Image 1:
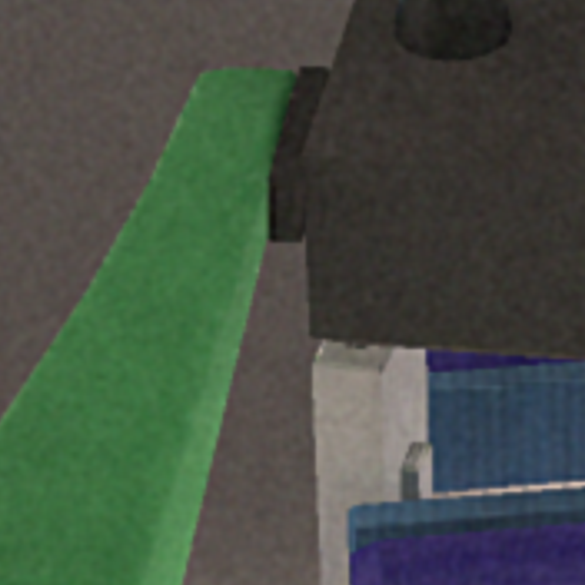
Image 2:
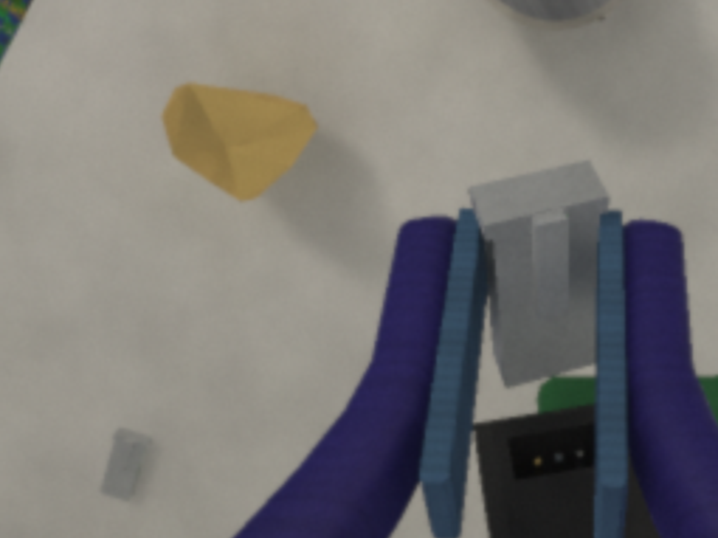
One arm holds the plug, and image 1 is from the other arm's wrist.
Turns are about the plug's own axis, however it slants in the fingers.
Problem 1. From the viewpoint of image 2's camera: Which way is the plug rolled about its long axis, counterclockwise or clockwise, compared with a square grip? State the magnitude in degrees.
20° counterclockwise
